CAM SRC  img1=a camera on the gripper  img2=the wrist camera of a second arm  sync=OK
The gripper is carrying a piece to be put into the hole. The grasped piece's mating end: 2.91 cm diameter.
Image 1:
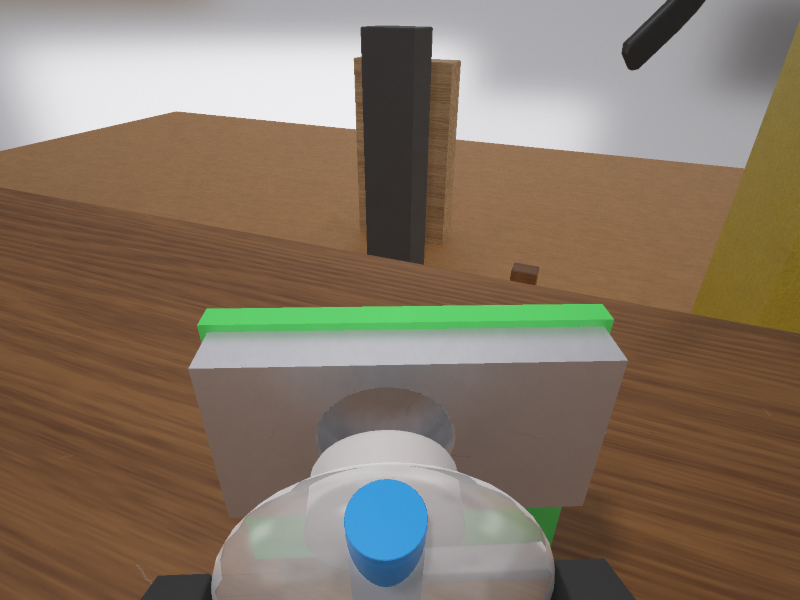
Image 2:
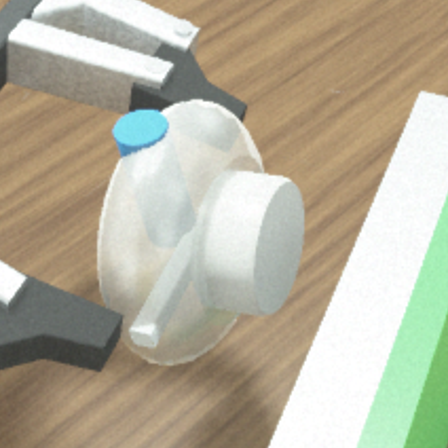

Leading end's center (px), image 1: [384, 472]
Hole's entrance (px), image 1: [385, 440]
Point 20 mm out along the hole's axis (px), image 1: [386, 514]
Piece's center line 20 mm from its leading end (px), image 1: [386, 579]
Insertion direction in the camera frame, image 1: [-0.05, -0.51, 0.86]
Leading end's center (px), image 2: [280, 247]
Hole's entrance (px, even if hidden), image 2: [360, 300]
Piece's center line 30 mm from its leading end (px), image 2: [148, 226]
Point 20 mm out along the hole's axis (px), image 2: [271, 277]
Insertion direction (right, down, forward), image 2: [0.96, 0.23, -0.16]
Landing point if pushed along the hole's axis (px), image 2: [362, 268]
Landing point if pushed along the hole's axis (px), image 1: [383, 410]
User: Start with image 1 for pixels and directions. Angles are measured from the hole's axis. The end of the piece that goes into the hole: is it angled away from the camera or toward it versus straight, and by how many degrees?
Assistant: Toward the camera, 7.1°
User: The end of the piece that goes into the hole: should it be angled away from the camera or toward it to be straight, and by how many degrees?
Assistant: Away from the camera, 7.1°
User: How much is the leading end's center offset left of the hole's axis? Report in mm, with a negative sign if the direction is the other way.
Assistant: 0.4
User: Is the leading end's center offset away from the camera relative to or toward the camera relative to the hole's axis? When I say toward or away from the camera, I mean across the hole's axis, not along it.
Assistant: Toward
